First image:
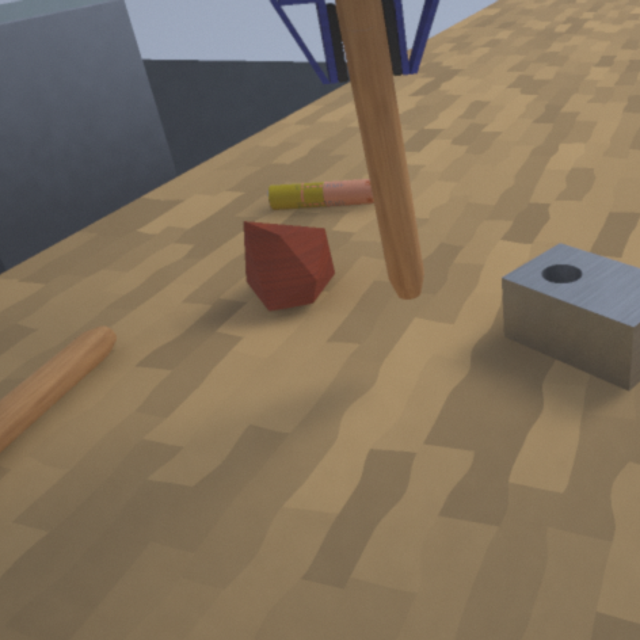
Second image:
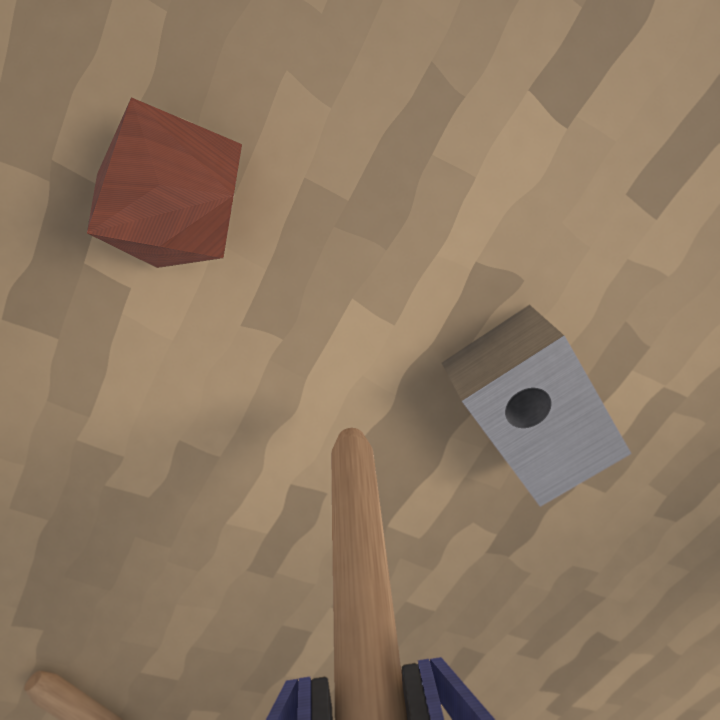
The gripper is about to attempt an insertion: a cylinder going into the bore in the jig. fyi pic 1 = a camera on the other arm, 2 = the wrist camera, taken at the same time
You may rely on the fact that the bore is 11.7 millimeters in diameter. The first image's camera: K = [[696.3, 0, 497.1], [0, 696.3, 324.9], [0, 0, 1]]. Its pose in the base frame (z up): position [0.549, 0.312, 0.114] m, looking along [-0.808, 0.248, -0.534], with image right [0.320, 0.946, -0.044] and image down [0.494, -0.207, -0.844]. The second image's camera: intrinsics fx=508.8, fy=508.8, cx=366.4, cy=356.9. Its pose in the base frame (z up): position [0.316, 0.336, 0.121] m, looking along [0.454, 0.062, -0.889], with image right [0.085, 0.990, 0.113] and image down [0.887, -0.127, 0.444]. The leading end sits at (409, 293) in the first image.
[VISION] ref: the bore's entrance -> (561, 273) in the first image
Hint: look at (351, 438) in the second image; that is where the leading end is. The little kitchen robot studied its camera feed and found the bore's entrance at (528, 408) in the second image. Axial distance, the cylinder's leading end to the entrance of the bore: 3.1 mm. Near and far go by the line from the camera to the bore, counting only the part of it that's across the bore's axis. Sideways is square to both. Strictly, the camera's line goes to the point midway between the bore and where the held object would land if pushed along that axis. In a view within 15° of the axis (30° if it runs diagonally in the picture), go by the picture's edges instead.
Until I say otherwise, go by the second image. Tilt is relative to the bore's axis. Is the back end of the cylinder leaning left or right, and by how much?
Left, 3°

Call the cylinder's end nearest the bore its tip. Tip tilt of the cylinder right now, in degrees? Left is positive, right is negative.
-3°

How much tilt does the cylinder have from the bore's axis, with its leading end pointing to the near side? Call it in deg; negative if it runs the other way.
1

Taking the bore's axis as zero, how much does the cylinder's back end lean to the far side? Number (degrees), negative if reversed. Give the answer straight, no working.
1
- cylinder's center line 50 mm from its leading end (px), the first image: (376, 107)
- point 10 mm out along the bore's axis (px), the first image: (562, 241)
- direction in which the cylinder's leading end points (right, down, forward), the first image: [0.08, 0.82, 0.57]
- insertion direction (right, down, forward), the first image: [0.04, 0.84, 0.53]
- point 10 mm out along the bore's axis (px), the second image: (545, 431)
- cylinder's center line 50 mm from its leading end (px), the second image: (366, 648)
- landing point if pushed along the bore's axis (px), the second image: (350, 431)
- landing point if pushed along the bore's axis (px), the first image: (410, 303)

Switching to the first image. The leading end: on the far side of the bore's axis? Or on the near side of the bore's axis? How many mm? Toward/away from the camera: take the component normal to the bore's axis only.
near side, 12 mm

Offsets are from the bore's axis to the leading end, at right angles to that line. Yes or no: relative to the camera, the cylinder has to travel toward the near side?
No

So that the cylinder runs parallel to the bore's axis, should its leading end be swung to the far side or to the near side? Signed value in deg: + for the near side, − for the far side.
2

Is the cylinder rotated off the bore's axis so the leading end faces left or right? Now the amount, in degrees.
right, 2 deg
